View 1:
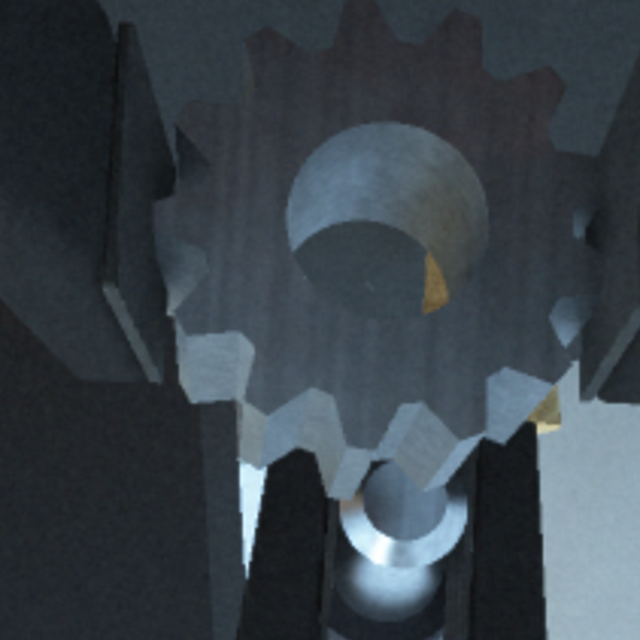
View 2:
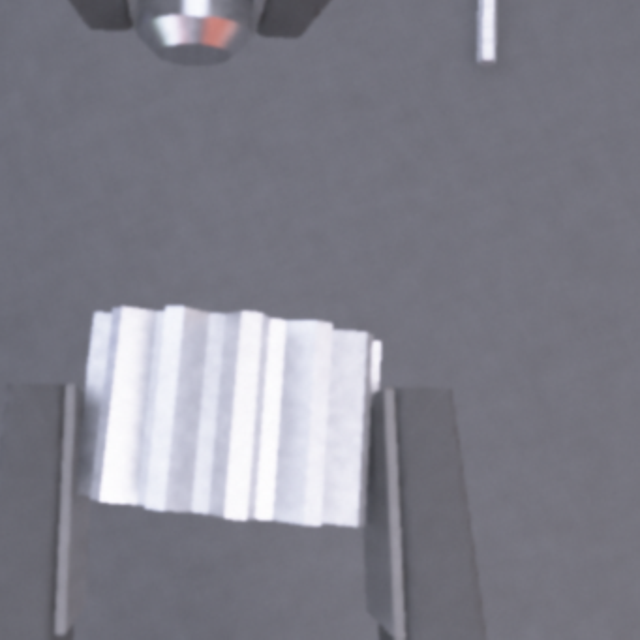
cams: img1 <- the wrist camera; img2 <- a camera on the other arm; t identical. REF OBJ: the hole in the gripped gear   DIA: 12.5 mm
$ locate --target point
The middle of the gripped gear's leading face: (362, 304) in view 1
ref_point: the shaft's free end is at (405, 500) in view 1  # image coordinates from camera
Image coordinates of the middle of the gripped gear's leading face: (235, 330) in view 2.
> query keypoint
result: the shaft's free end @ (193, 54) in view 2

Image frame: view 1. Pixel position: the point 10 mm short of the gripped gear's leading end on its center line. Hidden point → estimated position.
(376, 258)

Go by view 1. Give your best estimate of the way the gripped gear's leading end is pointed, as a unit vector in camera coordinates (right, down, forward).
[-0.06, 0.09, 0.99]

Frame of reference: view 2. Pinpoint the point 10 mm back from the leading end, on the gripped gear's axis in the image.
(227, 432)

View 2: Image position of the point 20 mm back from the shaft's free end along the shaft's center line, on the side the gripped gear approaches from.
(184, 258)

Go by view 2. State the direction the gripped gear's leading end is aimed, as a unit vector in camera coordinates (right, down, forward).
[0.10, -0.96, 0.26]

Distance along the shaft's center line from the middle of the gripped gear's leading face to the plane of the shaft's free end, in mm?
26 mm

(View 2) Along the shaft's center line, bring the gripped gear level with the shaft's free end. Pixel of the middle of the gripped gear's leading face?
(243, 77)

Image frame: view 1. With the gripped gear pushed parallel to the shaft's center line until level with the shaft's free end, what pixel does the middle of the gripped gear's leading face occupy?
(349, 419)

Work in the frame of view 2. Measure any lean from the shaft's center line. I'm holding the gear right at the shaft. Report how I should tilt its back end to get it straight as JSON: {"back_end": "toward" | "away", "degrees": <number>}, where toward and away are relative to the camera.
{"back_end": "away", "degrees": 5}

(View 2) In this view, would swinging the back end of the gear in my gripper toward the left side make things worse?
Yes

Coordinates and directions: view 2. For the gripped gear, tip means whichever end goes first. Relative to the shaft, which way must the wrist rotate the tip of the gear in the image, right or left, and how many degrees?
Left, 3 degrees

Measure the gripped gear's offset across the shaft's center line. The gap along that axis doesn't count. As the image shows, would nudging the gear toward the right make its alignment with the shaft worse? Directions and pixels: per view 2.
Yes

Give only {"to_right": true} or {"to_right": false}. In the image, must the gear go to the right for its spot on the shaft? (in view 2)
{"to_right": false}

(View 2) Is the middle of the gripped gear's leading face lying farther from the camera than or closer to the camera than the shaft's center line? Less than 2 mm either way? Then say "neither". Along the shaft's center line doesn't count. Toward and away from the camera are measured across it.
farther

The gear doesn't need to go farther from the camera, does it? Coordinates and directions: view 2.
No, it doesn't.

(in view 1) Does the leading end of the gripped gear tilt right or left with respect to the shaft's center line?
left

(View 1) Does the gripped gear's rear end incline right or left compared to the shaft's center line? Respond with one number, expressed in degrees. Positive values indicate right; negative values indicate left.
+4
